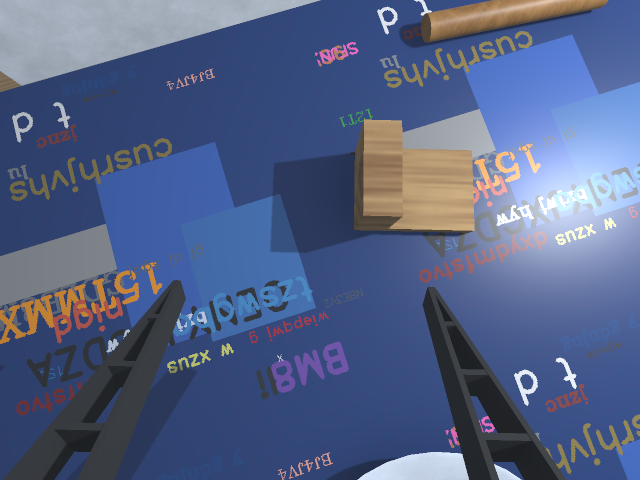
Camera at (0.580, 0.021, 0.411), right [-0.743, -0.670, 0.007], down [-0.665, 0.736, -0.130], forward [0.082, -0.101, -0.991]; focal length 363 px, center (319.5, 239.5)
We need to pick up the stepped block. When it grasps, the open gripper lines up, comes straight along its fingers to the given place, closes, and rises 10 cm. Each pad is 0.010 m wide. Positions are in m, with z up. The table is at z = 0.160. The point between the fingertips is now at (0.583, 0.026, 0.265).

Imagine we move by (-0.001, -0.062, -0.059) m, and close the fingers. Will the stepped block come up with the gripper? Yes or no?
Yes

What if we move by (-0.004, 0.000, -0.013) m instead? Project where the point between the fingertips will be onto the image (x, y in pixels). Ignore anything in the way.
(312, 299)

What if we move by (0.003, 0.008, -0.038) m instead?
(290, 299)

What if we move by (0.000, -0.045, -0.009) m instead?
(374, 215)

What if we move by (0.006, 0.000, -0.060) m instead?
(299, 283)

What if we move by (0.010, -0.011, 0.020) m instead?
(302, 251)

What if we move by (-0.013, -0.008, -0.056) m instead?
(335, 296)

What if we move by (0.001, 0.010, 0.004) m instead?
(283, 311)
